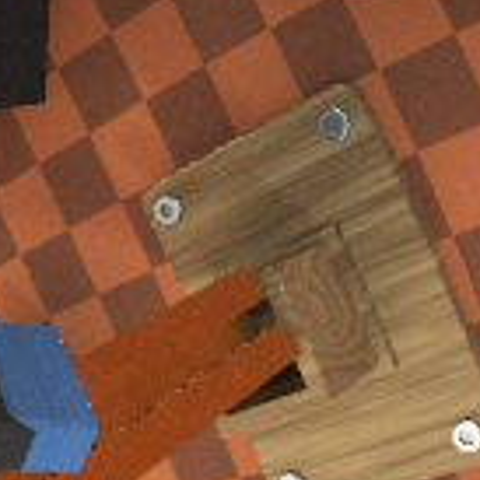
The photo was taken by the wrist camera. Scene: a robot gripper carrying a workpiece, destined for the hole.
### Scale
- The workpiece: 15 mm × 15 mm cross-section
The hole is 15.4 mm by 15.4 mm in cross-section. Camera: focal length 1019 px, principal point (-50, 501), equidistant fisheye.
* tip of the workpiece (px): (238, 330)
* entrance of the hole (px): (245, 356)
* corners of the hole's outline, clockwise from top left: (185, 325), (264, 291), (307, 388), (226, 417)
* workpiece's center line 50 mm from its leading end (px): (28, 468)
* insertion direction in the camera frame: [0.68, -0.37, 0.64]
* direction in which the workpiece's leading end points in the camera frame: [0.67, -0.43, 0.61]
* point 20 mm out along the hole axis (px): (177, 395)
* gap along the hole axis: 1.6 mm
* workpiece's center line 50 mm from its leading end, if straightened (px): (27, 442)
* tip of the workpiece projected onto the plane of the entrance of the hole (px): (243, 327)

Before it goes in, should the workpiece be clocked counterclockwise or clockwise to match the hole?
clockwise

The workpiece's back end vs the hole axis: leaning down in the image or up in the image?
down

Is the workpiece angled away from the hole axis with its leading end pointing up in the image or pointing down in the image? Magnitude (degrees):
up, 3°

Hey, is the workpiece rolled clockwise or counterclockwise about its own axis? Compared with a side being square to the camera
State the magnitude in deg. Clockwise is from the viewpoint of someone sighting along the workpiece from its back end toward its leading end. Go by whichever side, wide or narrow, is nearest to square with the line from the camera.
clockwise, 1°

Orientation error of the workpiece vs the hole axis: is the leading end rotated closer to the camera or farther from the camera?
closer

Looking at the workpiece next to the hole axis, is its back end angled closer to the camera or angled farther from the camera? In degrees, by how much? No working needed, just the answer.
farther, 2°

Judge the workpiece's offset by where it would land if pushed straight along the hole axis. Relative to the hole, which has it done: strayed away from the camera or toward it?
toward

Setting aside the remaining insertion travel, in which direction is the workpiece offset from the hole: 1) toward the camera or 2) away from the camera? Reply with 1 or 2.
1
